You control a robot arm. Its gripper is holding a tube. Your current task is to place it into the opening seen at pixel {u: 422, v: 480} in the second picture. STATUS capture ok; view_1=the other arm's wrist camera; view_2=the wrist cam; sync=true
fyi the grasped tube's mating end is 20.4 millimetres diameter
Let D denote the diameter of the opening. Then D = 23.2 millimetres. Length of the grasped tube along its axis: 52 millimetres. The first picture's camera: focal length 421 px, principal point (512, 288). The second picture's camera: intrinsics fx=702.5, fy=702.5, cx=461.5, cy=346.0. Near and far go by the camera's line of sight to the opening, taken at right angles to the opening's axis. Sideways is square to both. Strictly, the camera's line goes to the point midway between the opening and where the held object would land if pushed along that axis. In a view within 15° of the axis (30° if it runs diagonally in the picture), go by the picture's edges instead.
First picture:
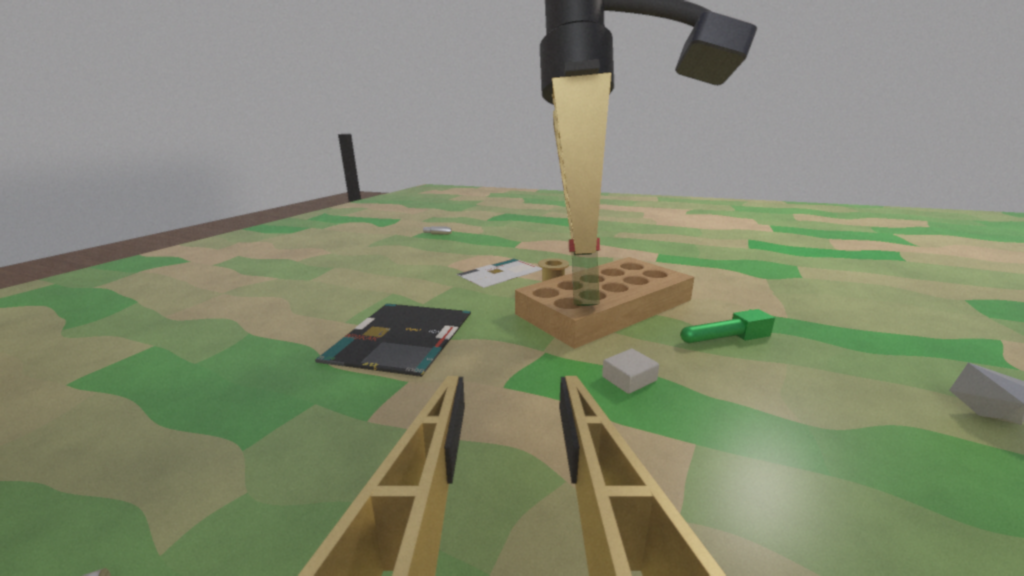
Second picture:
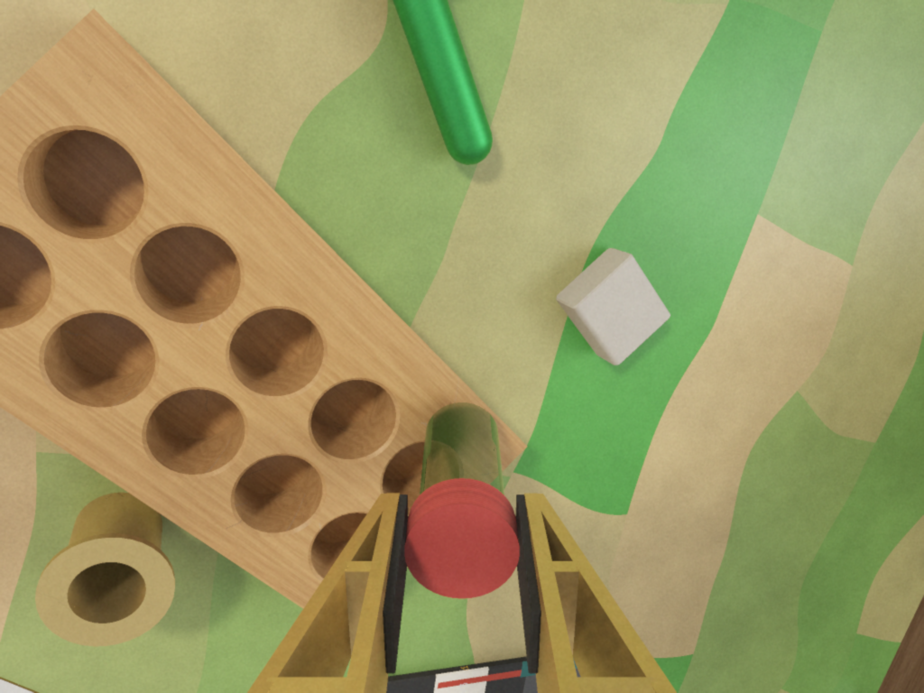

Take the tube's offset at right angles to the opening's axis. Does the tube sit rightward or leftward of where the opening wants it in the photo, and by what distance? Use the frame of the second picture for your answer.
Rightward, 16.8 mm

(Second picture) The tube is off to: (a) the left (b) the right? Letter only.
b

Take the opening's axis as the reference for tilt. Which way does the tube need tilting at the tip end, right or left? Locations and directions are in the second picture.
Left

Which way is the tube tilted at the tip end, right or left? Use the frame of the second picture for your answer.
Right

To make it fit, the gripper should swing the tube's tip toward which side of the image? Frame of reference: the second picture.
Left

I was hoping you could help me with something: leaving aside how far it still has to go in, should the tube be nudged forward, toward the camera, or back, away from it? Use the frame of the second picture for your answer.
back

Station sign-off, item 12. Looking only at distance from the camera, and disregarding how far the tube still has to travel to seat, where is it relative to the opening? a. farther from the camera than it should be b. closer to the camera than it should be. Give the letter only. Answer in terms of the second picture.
b

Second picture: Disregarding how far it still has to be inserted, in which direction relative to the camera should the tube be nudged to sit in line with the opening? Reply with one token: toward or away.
away
